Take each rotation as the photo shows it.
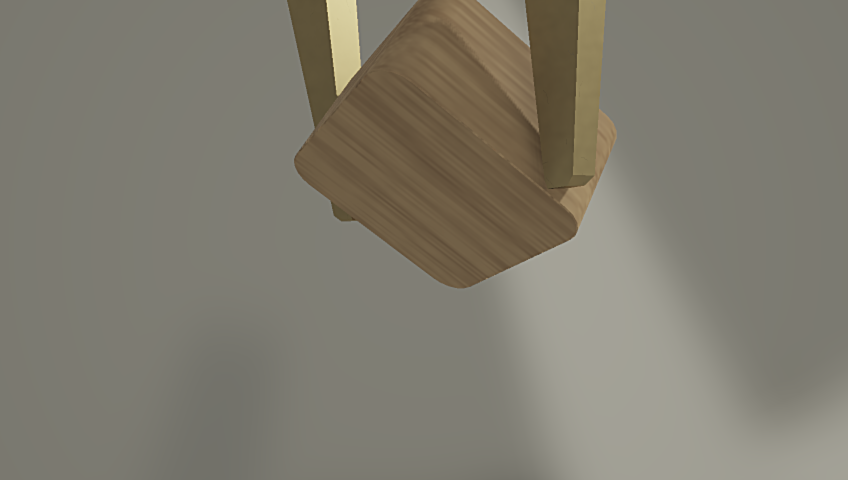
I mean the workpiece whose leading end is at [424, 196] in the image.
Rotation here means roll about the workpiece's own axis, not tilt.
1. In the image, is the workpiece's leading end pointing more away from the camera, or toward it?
toward

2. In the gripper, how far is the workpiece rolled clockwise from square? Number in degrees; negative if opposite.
-18
